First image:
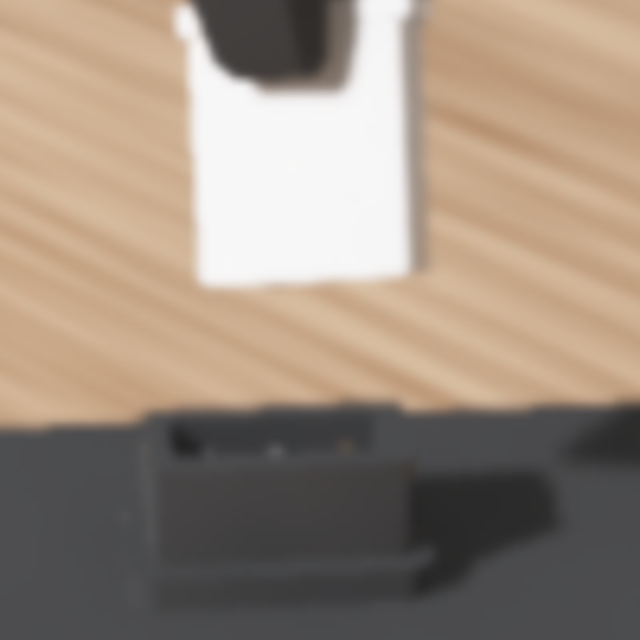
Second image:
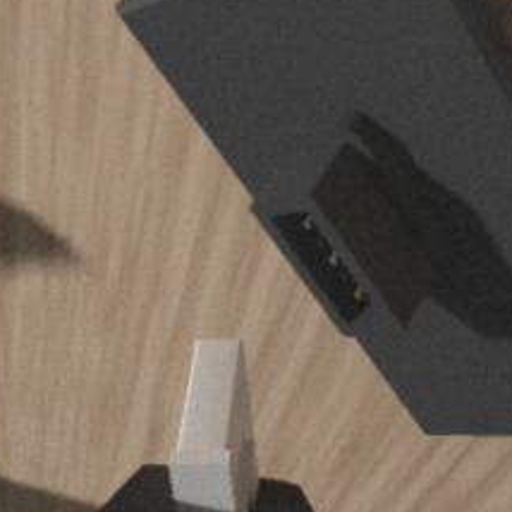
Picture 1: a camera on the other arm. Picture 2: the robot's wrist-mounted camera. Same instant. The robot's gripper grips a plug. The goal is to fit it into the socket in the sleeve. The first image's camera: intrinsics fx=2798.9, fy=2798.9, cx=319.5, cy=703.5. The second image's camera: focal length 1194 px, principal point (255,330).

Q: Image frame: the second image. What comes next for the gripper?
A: Tilt the plug's rear end 16° left and 25° away from the camera, pivoting on its leading end. Twist it 28° counterclockwise, as seen from its rear end. Move the plug 1.9 mm right and 6.9 mm towards the camera. Then slide it straight in.
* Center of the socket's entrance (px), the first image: (277,434)
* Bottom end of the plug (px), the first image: (316,281)
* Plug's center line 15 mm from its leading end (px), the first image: (308,91)
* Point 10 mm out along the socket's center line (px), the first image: (278,333)
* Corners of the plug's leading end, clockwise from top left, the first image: (200,286), (408,275), (432,275), (229,286)
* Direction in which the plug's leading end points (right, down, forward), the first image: [0.04, 0.99, 0.13]
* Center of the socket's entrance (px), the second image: (327,270)
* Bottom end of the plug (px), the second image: (227,398)
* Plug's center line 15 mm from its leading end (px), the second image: (215,487)
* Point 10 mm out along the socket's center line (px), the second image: (290,329)
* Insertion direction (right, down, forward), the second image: [0.47, -0.72, 0.51]
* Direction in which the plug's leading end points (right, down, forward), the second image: [0.07, -0.59, 0.80]
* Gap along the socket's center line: 18.5 mm
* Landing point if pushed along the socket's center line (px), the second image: (297,288)
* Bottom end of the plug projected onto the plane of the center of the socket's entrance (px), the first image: (313,475)
